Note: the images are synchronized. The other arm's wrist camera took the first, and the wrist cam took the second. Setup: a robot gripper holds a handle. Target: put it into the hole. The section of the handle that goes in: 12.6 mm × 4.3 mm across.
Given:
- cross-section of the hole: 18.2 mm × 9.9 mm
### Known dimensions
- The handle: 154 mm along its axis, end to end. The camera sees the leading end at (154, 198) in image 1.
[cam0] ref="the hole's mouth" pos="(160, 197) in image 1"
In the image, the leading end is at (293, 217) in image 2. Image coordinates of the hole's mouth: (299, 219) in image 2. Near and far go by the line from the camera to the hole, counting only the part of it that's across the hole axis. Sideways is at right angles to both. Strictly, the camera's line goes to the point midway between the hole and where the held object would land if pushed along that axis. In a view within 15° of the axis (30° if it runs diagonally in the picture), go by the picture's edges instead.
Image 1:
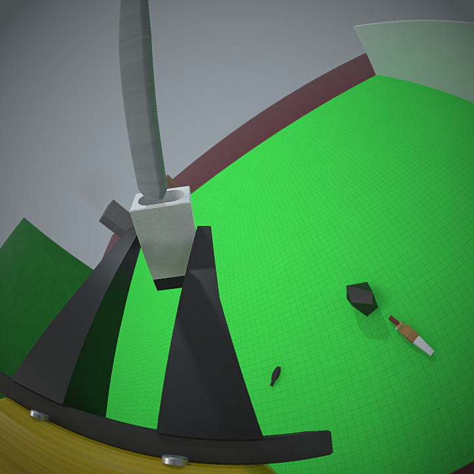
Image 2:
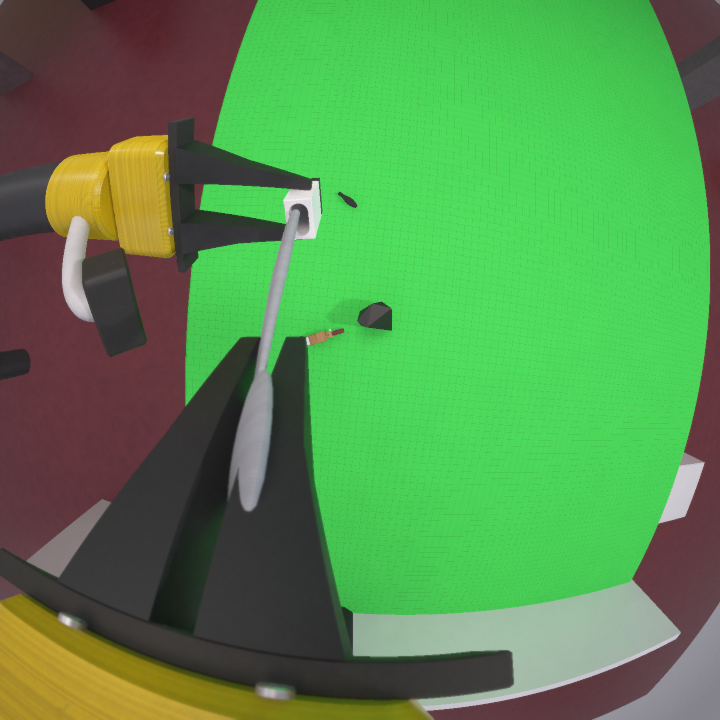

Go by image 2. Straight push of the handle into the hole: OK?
Not yet. Tilt the handle's rear end 4° left and 2° away from the camera, pivoting on its leading end. Twist it 29° counterclockwise, as seen from its rear end. Move the handle 3.4 mm right. Then slide it straight in.
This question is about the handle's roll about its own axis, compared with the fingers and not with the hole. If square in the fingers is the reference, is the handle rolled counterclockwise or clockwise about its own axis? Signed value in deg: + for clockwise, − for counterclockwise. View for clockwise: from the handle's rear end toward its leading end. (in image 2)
29
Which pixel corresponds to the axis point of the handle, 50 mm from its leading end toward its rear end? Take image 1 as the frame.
(135, 59)
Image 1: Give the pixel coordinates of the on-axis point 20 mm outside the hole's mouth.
(151, 146)
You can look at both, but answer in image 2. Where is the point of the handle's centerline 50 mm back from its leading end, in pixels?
(282, 261)
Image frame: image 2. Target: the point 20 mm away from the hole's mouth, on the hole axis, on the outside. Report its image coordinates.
(293, 235)
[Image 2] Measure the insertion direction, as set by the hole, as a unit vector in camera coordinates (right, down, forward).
[0.00, -0.69, 0.73]
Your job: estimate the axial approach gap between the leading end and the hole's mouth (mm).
1.3 mm
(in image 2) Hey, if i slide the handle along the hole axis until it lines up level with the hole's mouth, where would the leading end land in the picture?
(293, 216)
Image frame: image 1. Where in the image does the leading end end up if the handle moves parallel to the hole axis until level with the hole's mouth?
(155, 201)
